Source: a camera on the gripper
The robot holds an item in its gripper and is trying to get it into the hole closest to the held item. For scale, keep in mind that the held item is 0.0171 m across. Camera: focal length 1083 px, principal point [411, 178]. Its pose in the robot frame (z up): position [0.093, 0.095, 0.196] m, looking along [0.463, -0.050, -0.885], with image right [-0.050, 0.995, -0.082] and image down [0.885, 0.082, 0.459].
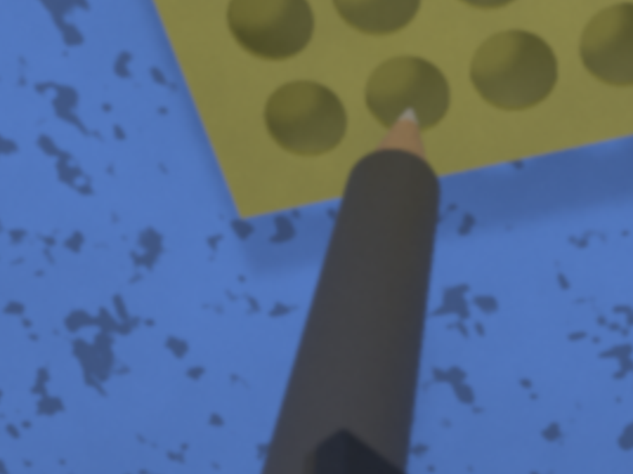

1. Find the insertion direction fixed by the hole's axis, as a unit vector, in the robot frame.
[0.00, 0.00, -1.00]
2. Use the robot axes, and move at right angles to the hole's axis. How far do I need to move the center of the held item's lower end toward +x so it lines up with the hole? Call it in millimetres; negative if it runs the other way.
-0.9
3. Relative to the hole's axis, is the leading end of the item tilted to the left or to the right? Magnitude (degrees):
0.0°
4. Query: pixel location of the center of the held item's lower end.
[409, 112]
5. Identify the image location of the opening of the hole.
[407, 95]
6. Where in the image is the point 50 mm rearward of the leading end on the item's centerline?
[384, 234]
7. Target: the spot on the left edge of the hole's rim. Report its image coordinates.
[365, 86]
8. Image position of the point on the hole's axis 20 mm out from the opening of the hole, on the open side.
[398, 135]
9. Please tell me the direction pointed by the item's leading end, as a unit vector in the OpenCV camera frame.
[0.08, -0.46, 0.88]
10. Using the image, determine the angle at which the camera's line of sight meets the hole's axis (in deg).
23.5°
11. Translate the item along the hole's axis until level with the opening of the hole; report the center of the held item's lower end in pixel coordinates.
[412, 100]
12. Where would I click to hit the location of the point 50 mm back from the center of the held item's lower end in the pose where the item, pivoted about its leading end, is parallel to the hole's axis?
[384, 234]
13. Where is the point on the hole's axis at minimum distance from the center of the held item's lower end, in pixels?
[404, 108]
